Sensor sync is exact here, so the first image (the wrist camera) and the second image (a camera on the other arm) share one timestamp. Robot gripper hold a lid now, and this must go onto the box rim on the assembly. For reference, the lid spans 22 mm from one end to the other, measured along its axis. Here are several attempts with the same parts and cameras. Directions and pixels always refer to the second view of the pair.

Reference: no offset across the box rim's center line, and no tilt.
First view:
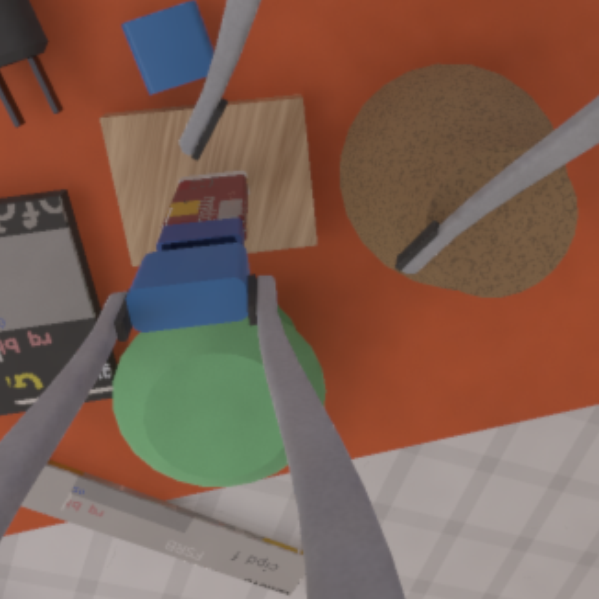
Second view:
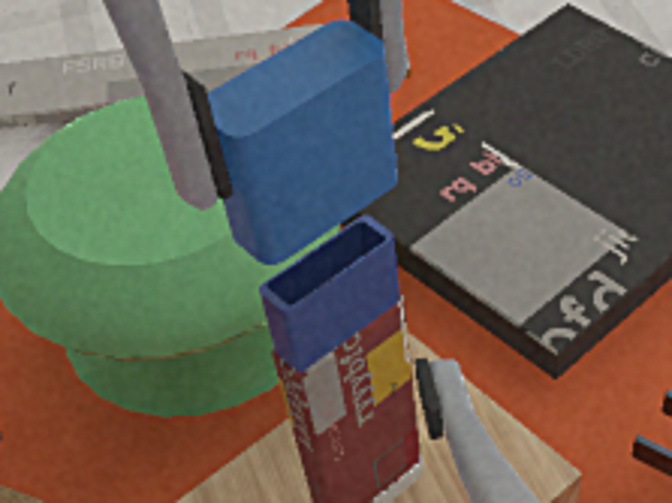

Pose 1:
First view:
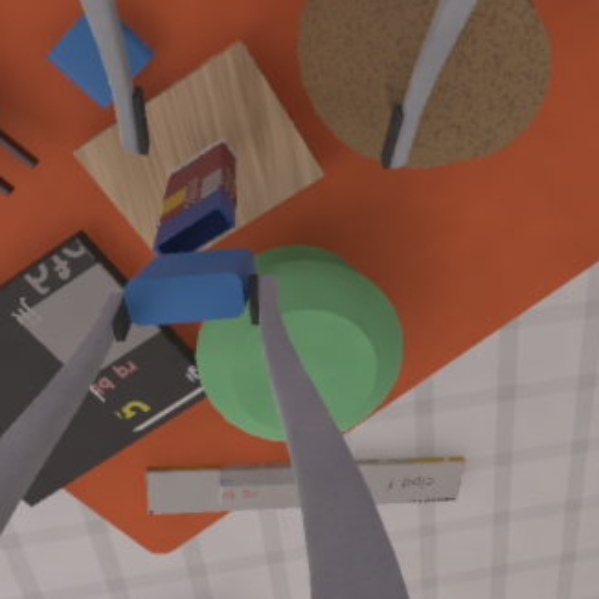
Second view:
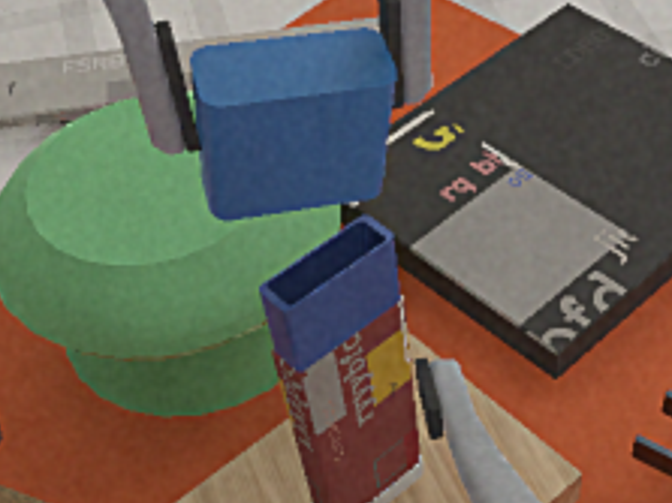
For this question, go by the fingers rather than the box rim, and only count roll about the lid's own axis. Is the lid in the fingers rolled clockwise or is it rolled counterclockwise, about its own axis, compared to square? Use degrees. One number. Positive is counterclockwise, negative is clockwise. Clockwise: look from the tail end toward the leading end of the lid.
-0.4

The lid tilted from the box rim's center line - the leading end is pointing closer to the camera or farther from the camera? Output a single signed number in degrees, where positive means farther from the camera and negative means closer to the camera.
9.2

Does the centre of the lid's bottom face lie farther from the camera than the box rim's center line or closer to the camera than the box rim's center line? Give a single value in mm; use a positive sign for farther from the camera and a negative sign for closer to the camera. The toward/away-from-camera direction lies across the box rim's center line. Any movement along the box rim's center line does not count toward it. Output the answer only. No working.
3.9

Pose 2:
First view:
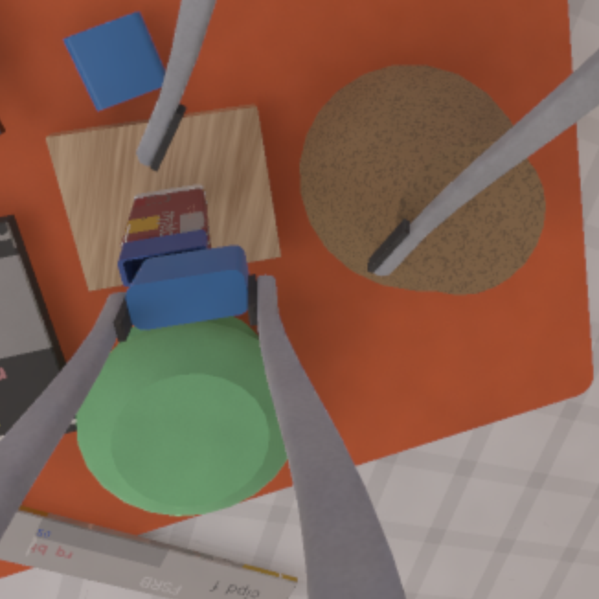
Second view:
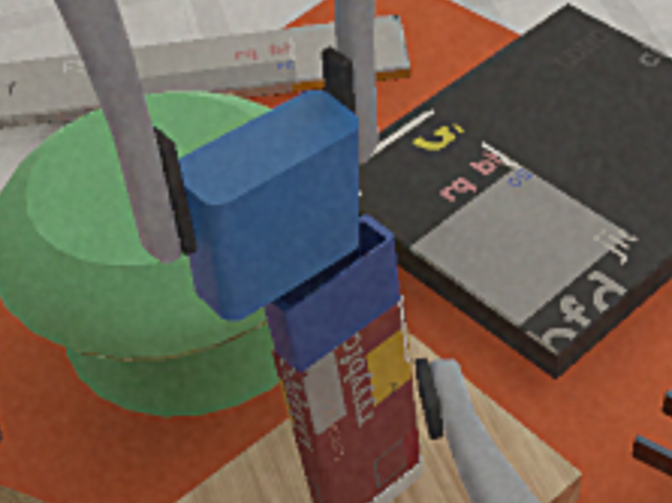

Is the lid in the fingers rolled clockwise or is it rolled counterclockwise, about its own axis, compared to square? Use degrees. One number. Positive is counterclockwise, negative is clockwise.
2.2

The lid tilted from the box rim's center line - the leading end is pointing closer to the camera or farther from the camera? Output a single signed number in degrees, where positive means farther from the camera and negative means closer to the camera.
1.7

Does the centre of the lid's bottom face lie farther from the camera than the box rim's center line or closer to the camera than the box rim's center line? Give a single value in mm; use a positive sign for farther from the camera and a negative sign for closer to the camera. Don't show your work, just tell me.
-2.4

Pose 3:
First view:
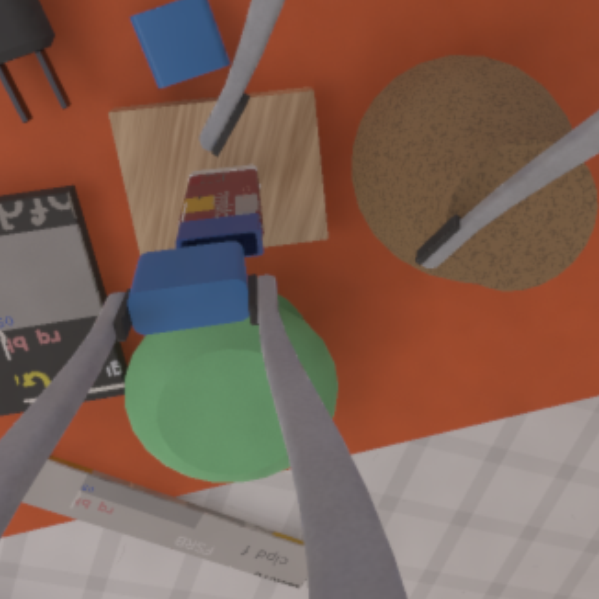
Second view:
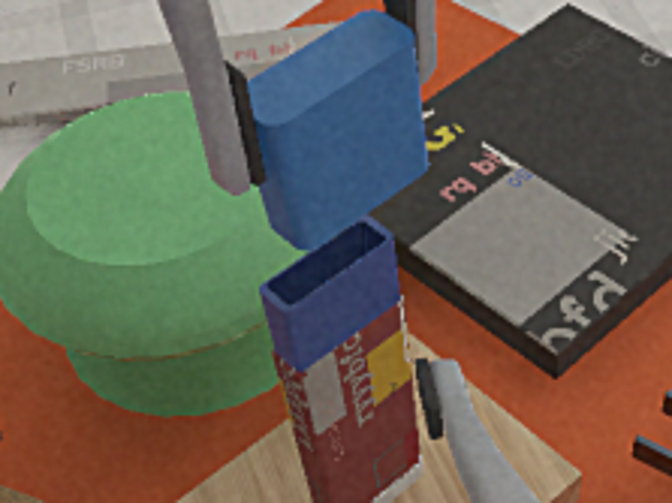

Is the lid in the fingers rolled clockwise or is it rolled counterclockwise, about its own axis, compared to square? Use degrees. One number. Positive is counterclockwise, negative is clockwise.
-0.1

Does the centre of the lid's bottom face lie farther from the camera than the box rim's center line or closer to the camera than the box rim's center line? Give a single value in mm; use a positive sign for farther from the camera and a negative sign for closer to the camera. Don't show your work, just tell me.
3.6
